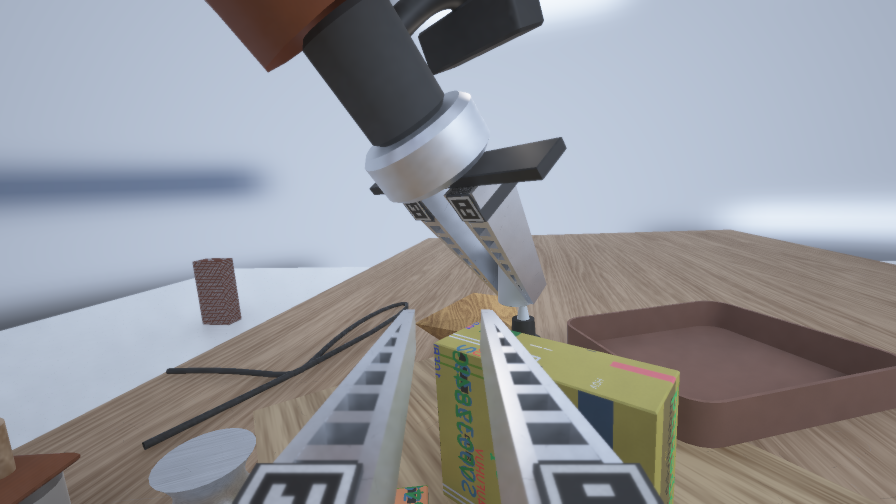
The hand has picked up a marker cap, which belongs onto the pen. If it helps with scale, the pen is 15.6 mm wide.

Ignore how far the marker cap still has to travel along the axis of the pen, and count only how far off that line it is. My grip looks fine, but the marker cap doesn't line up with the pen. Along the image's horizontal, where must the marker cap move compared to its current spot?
To the right of it.
